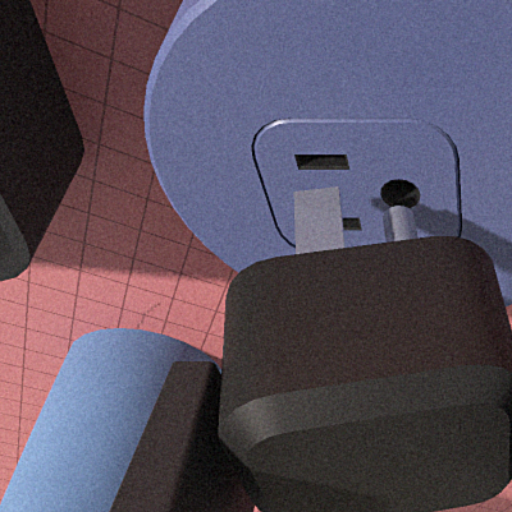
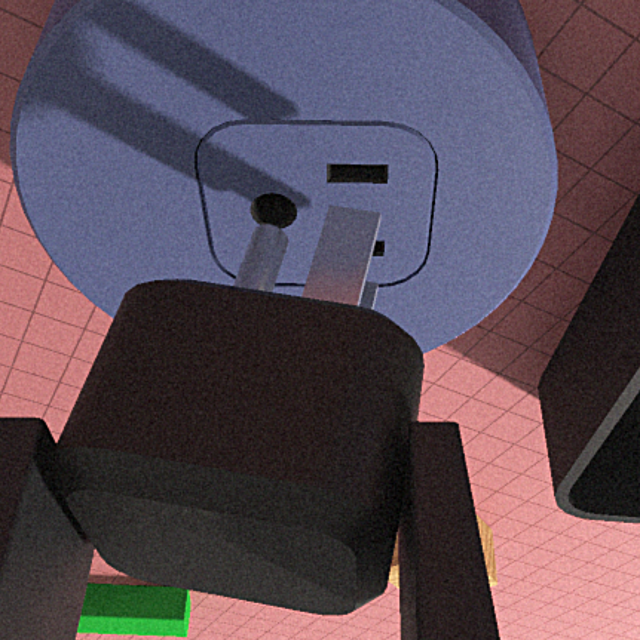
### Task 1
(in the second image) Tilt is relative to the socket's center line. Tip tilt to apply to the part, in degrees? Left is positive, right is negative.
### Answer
+11°
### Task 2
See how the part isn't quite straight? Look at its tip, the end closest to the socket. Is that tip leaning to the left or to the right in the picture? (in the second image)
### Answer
Right
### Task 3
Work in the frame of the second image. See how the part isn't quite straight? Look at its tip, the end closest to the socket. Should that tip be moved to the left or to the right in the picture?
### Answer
Left
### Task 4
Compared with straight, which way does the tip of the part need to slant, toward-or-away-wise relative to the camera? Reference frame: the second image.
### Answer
Away from the camera
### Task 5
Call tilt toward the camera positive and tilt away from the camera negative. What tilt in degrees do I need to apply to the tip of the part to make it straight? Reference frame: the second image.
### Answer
-4°
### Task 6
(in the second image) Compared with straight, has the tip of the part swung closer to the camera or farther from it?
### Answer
closer
